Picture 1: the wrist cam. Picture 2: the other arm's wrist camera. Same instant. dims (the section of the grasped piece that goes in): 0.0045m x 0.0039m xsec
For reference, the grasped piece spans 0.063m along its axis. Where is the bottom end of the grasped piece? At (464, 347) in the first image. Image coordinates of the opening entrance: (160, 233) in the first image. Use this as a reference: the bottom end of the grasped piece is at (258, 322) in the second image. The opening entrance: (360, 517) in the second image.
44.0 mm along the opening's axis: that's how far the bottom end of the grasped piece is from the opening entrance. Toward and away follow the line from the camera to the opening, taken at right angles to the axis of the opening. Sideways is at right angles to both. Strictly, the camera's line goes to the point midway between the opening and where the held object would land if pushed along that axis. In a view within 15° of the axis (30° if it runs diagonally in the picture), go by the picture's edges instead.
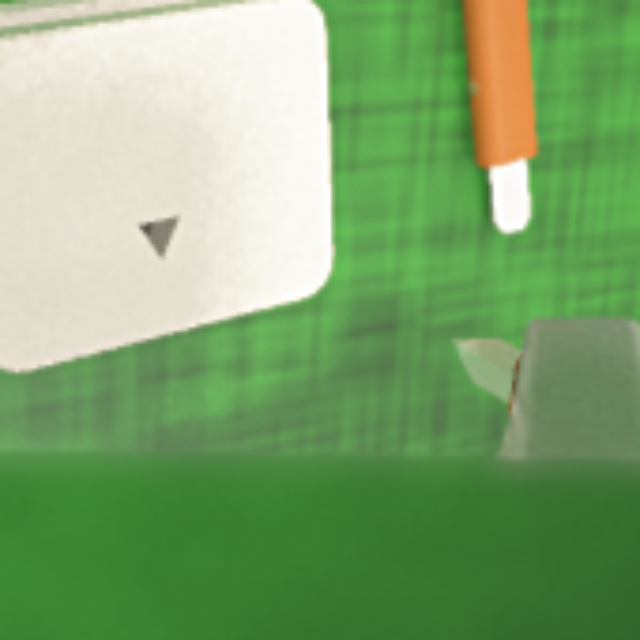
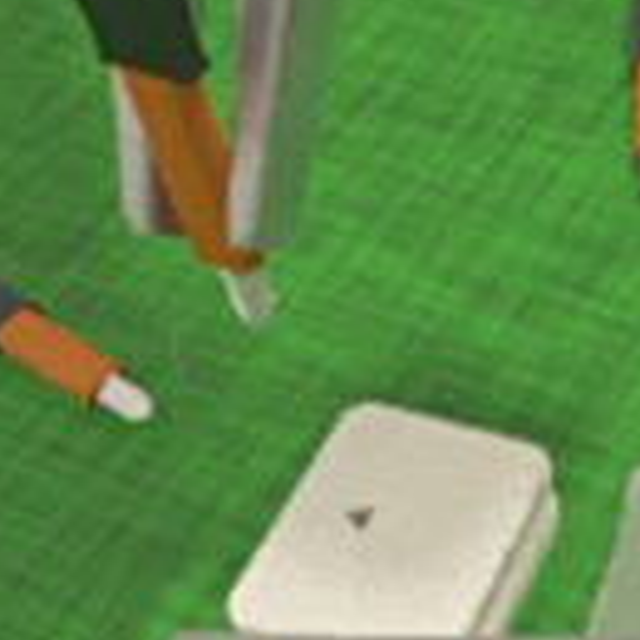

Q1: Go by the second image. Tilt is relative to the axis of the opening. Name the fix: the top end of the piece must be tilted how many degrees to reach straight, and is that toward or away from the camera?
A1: 4 degrees toward the camera
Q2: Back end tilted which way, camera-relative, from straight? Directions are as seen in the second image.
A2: Away from the camera.
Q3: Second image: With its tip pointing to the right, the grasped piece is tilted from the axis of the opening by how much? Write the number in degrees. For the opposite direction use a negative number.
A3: 0
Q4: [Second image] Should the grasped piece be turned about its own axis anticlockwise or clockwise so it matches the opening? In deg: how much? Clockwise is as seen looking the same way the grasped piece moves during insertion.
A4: anticlockwise, 7°
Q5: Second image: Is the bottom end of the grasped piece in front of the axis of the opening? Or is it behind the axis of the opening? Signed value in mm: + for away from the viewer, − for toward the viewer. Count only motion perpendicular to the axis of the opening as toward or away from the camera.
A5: -3.4
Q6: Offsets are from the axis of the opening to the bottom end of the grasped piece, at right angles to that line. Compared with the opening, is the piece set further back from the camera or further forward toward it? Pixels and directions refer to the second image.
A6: Further forward
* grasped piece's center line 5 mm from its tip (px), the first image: (498, 367)
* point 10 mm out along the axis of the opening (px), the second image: (344, 473)
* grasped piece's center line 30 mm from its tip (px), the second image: (168, 95)
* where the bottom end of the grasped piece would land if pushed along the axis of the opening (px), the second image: (345, 542)
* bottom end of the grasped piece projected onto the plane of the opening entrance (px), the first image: (199, 224)
